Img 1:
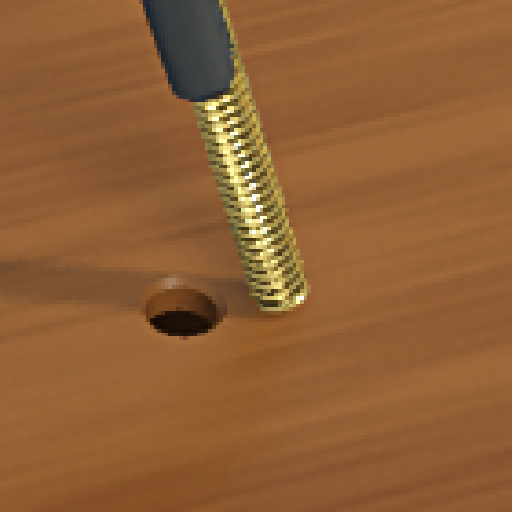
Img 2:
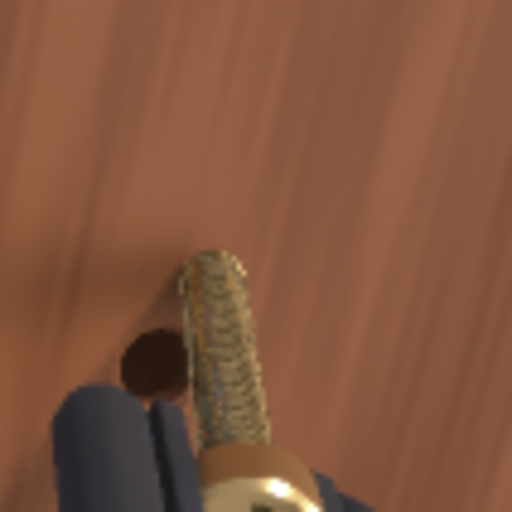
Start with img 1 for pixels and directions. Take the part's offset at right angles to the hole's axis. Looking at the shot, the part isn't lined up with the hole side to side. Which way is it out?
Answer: Right

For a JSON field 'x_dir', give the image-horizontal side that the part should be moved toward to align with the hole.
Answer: left

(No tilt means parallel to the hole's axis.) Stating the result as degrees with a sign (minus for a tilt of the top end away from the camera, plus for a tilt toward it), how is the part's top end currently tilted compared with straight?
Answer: -3°

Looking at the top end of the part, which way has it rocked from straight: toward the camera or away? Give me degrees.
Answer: Away from the camera, 3°

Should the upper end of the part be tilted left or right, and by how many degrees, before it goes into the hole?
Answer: Right, 17 degrees

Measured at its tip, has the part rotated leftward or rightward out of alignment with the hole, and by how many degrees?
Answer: Rightward, 17°

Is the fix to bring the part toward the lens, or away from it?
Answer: Toward the lens, 1.6 mm.

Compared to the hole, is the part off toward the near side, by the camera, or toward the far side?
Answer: Toward the far side, 1.6 mm.

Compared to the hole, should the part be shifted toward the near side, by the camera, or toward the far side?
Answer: Toward the near side, 1.6 mm.
